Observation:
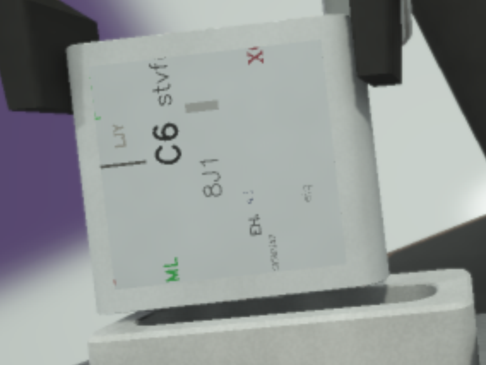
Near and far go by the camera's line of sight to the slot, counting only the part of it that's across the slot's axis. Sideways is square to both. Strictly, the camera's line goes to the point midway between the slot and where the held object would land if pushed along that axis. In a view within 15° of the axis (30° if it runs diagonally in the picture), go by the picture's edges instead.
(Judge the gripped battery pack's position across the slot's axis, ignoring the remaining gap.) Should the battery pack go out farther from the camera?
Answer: No
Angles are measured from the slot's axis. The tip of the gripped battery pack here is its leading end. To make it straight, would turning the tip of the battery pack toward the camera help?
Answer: No
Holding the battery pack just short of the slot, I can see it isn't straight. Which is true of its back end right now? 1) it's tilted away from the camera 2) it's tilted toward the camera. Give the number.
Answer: 1
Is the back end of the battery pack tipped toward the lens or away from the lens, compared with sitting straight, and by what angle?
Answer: Away from the lens, 2°
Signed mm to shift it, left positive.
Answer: -8.6 mm
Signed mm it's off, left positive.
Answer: 8.6 mm
